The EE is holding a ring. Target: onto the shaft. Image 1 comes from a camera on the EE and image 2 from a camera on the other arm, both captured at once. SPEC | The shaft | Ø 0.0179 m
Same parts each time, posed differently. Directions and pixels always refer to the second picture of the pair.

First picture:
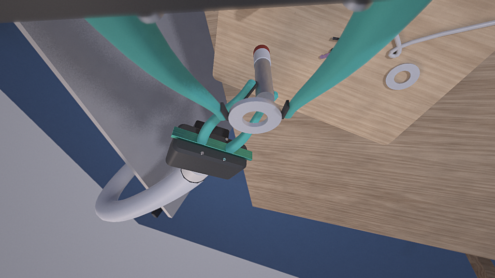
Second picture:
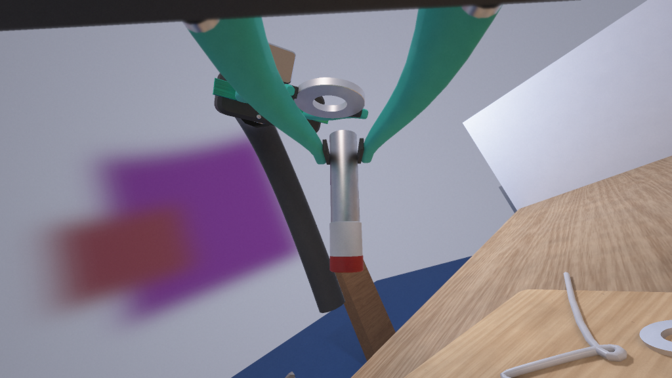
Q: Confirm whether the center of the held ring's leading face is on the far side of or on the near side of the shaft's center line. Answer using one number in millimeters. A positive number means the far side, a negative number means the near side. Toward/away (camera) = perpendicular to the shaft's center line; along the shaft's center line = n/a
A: -5.5
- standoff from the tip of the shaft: 20.1 mm

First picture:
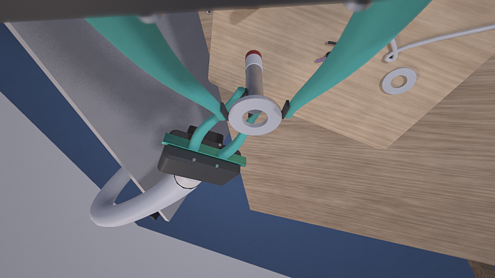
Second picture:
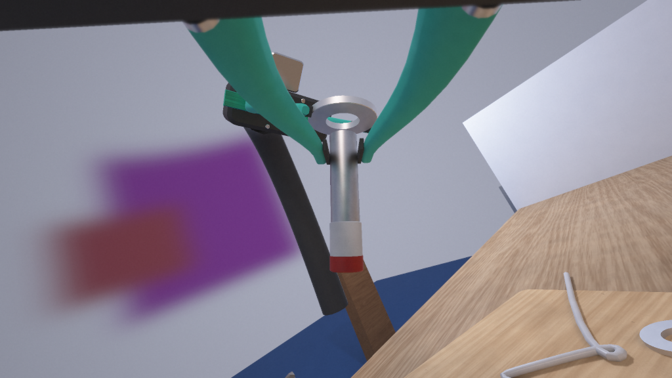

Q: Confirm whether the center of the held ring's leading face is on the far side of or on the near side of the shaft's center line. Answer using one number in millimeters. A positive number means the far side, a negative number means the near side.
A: 0.0
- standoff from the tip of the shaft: 10.3 mm

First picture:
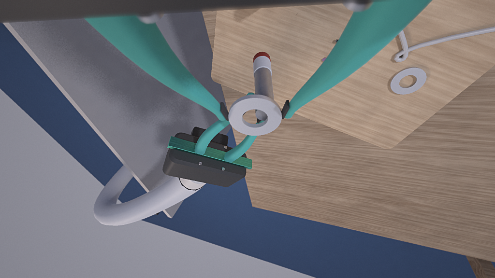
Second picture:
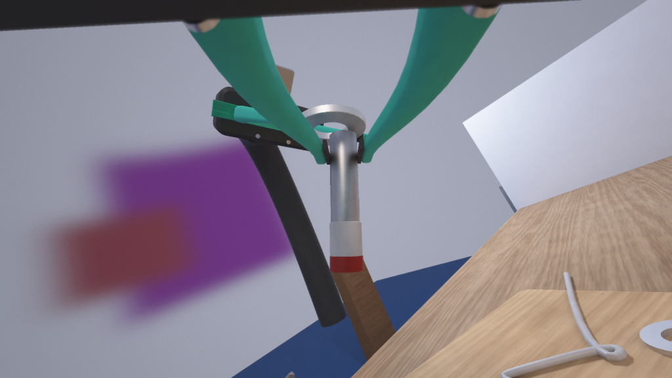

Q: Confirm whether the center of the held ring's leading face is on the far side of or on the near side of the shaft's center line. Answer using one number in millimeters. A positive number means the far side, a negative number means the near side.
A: -4.5
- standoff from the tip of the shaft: 1.5 mm

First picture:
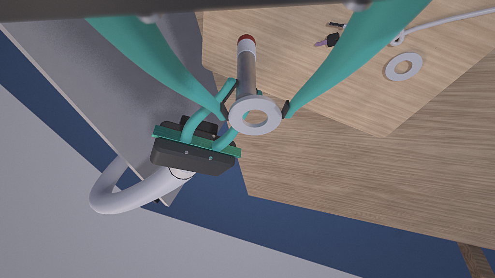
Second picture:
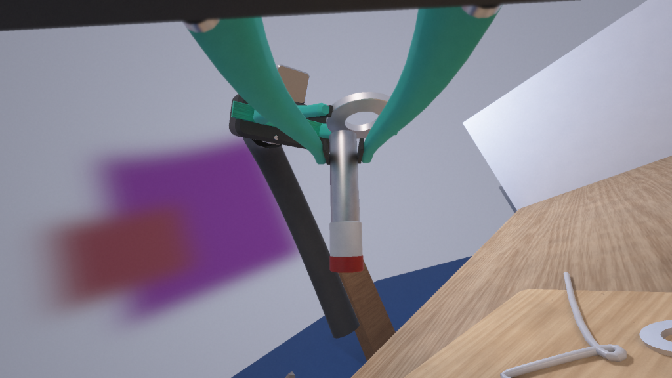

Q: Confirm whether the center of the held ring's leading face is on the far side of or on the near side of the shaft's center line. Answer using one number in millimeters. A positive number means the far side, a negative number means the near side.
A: -5.6
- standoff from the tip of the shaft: 6.5 mm

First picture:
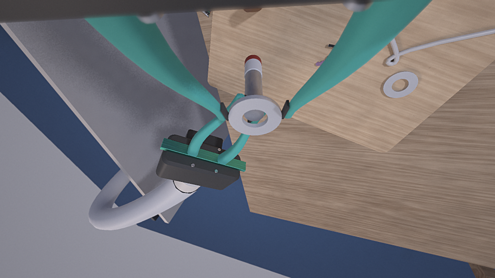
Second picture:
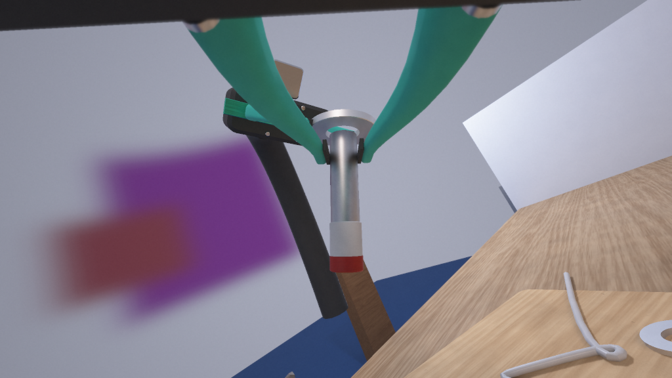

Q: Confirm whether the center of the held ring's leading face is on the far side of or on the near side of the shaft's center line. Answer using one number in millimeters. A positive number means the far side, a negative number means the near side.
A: 1.6
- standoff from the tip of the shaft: 2.5 mm

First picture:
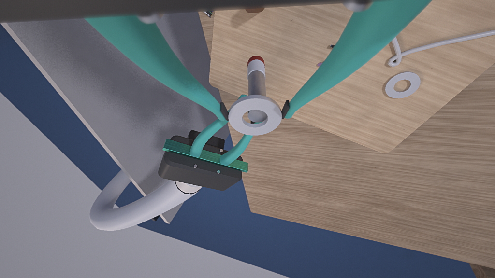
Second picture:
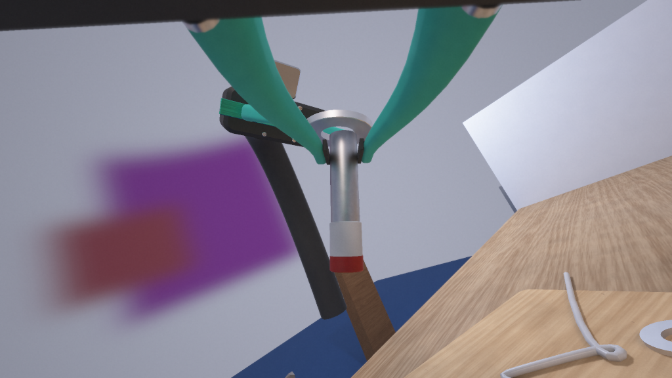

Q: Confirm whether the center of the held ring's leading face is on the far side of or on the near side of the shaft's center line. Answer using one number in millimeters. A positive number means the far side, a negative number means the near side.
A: 0.3
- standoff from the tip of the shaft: 1.5 mm
